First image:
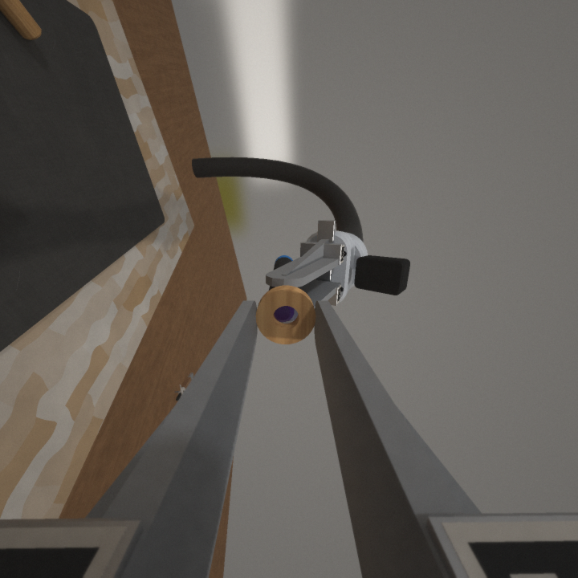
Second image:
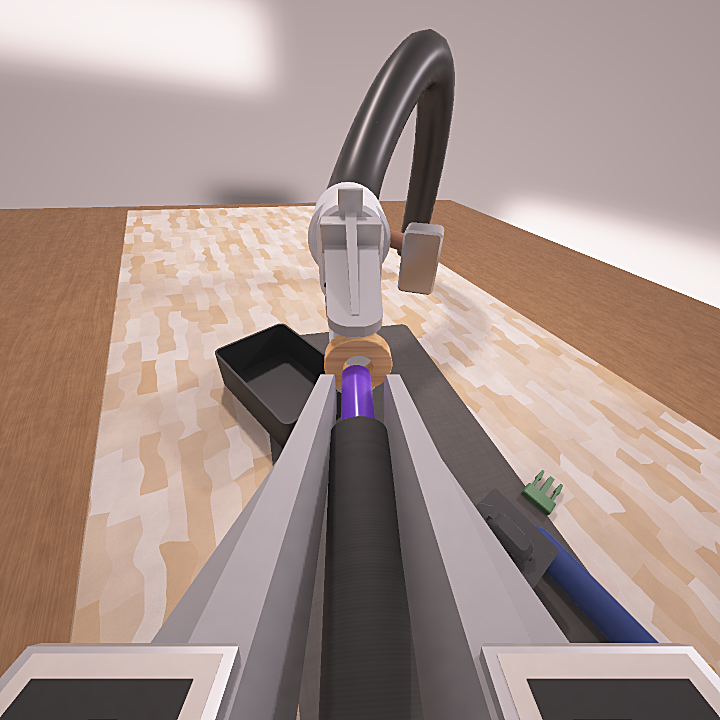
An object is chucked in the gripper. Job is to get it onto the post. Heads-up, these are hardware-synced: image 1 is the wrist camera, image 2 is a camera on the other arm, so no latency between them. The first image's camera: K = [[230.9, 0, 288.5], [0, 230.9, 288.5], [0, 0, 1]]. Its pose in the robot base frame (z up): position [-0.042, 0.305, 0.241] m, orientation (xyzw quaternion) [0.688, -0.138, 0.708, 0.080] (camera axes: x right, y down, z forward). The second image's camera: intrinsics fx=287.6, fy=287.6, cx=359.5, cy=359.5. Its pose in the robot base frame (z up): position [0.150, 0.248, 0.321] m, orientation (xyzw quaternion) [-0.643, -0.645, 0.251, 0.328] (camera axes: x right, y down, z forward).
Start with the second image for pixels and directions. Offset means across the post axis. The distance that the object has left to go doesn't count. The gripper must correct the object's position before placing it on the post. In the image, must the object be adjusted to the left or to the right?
To the left
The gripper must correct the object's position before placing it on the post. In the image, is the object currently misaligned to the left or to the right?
To the right
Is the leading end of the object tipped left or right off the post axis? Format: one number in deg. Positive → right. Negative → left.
0
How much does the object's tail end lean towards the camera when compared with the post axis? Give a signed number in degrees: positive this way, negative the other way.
0
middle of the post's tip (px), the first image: [282, 313]
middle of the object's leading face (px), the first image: [285, 312]
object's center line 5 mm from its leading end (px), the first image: [285, 316]
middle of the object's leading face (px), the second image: [358, 367]
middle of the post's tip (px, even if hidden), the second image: [355, 372]
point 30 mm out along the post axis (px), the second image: [353, 331]
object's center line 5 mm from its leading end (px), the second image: [357, 359]
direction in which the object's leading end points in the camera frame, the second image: [0.04, 0.64, -0.77]
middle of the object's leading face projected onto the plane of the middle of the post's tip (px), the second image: [358, 369]
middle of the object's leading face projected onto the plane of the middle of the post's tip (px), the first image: [285, 311]
